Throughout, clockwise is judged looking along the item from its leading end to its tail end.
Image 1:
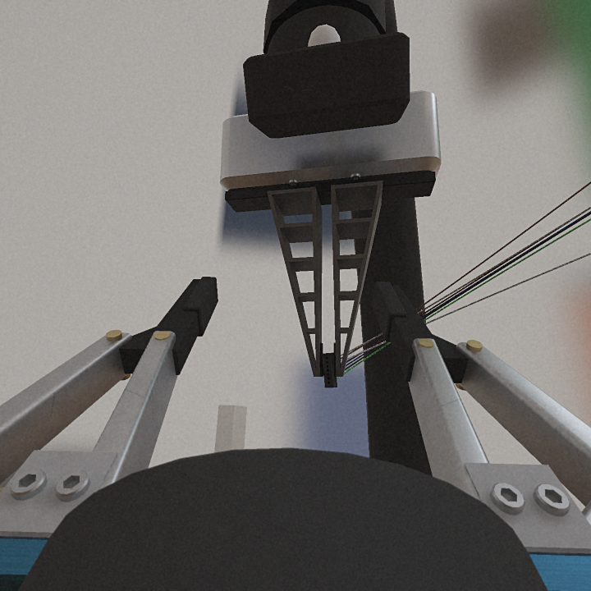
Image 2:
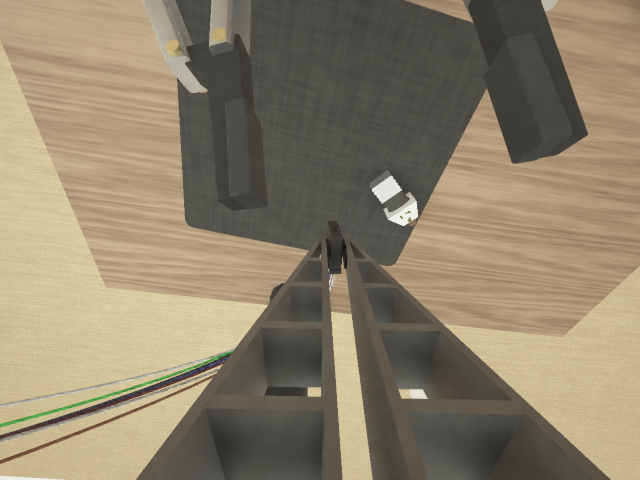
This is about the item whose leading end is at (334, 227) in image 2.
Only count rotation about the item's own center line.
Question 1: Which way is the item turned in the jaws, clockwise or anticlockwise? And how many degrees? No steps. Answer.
4 deg anticlockwise
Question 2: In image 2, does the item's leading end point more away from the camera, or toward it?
Toward
